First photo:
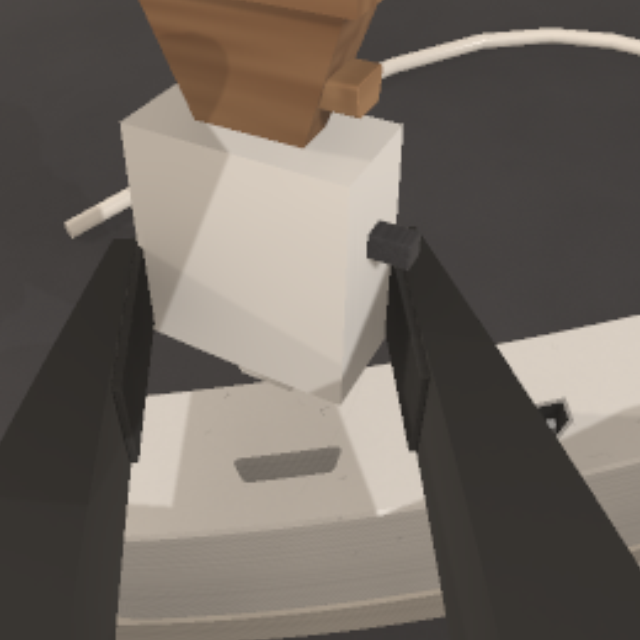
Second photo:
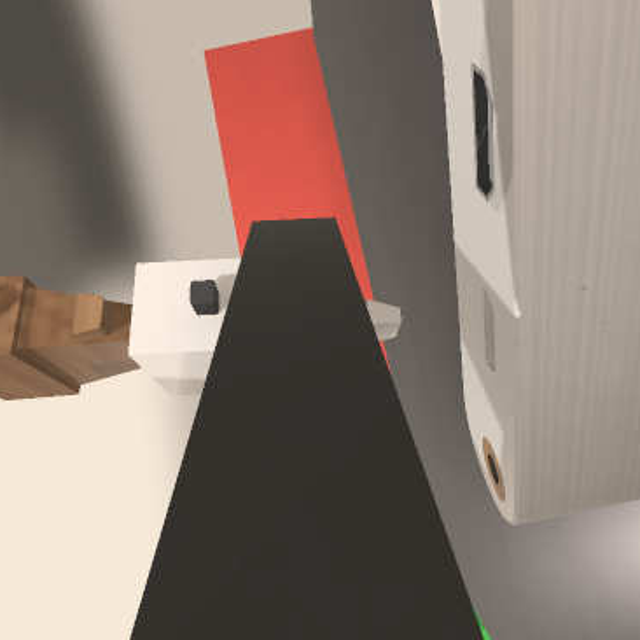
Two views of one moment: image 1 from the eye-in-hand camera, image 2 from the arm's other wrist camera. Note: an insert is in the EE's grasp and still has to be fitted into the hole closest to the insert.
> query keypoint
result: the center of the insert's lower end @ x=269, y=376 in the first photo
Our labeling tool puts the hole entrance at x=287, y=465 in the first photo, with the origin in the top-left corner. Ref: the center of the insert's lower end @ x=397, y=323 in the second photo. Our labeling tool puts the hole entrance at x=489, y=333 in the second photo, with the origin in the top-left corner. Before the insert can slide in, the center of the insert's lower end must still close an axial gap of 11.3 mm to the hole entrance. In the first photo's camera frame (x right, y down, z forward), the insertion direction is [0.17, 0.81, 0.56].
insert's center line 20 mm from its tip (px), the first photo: x=264, y=246
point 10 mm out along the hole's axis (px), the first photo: x=274, y=420
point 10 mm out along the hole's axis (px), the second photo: x=416, y=348
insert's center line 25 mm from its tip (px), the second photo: x=223, y=332
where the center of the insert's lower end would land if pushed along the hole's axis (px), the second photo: x=474, y=307
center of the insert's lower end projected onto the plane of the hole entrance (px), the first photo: x=284, y=428
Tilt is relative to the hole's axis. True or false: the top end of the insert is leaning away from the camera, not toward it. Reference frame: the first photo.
True
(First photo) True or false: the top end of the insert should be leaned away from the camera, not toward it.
False
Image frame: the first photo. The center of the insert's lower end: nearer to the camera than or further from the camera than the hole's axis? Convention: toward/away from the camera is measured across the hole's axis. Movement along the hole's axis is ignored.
further
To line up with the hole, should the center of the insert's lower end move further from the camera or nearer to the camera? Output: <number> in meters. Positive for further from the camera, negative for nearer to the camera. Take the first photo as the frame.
-0.0058
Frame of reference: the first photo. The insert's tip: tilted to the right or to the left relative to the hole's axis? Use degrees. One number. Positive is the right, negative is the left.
-9
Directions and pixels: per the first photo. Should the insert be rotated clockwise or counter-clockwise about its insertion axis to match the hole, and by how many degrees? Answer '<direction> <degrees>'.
counter-clockwise 32
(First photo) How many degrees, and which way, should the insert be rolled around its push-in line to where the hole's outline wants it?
32° counterclockwise.
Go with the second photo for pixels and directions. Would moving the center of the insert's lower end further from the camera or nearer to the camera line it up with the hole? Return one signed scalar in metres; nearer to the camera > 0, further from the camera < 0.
0.0044
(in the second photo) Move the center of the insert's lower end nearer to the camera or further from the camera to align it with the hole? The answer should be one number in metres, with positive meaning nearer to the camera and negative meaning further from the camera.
0.0044
